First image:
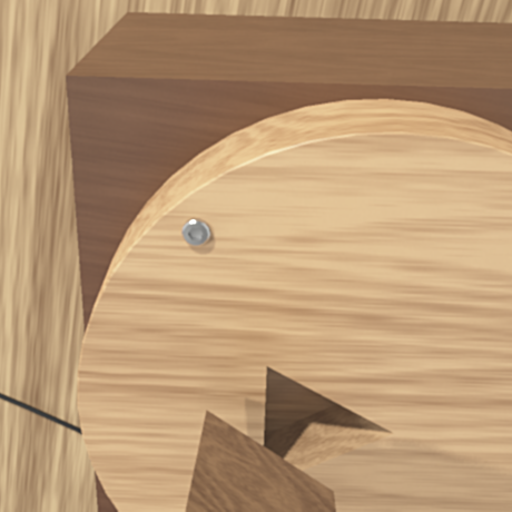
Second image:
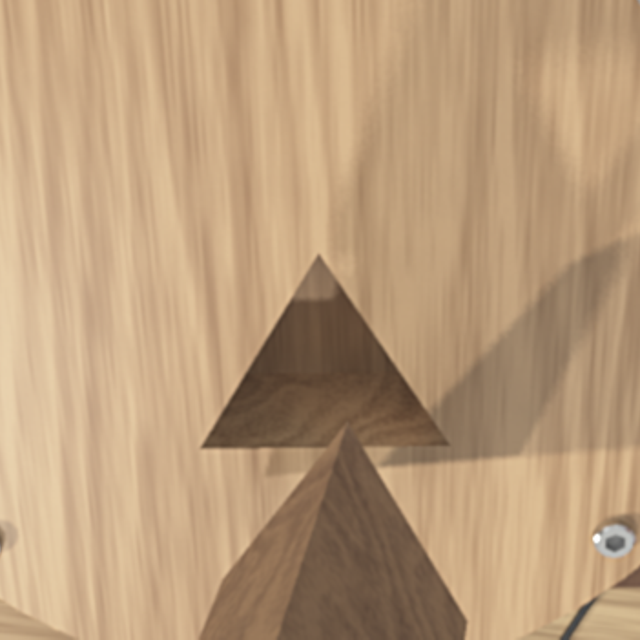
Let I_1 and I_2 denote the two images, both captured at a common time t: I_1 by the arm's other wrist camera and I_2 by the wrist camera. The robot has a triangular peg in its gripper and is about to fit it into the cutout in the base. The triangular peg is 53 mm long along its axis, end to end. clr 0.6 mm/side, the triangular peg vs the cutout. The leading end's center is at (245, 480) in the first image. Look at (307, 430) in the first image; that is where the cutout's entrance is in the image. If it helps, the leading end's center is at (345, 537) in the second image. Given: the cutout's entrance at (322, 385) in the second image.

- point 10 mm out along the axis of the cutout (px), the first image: (309, 456)
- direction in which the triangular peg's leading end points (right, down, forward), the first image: [0.04, -0.24, 0.97]
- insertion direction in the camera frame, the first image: [0.02, -0.43, 0.90]
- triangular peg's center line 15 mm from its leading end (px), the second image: (323, 613)
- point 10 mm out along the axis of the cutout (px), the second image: (322, 424)
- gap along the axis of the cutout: 16 mm
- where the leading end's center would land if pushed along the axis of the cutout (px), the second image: (344, 469)
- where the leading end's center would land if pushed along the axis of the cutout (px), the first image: (247, 437)
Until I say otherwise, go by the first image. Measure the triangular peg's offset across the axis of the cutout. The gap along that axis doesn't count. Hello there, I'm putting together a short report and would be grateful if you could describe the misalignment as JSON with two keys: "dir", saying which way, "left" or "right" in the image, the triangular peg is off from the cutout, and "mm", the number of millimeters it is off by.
{"dir": "left", "mm": 15}
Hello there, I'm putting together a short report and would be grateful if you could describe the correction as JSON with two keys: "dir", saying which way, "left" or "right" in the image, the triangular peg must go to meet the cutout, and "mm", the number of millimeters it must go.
{"dir": "right", "mm": 15}
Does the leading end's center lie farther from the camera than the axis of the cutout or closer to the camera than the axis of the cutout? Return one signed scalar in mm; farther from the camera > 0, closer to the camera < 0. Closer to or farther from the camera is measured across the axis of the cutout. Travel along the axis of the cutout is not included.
2
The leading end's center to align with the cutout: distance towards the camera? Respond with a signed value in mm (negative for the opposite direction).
2
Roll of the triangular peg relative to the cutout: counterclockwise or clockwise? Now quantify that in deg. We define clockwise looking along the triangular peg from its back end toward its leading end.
clockwise, 2°
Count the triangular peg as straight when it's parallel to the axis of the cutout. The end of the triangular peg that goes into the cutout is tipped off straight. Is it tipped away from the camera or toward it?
away
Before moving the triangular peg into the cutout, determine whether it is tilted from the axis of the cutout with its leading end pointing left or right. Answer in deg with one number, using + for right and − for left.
1
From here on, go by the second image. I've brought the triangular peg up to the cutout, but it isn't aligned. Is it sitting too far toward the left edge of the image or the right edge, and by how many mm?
The right edge, 3 mm
